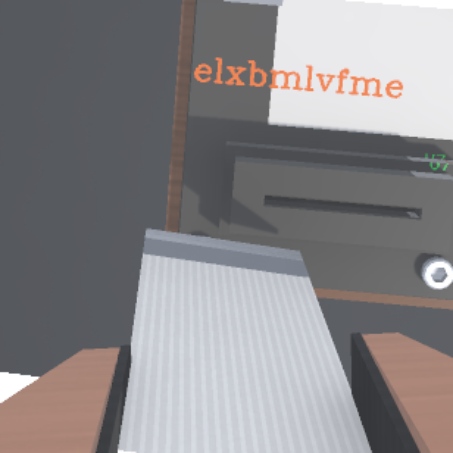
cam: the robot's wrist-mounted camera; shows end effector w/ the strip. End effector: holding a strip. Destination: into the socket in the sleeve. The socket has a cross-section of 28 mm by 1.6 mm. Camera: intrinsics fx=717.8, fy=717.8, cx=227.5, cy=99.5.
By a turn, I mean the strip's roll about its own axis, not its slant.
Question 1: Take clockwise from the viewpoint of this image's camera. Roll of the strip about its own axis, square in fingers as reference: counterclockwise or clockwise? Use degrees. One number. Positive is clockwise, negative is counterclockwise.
12
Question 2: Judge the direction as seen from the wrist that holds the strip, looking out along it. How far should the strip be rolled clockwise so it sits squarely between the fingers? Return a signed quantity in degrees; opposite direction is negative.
-12
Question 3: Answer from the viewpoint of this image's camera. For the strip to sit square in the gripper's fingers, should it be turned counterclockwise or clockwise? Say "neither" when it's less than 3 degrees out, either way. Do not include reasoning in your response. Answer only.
Counterclockwise
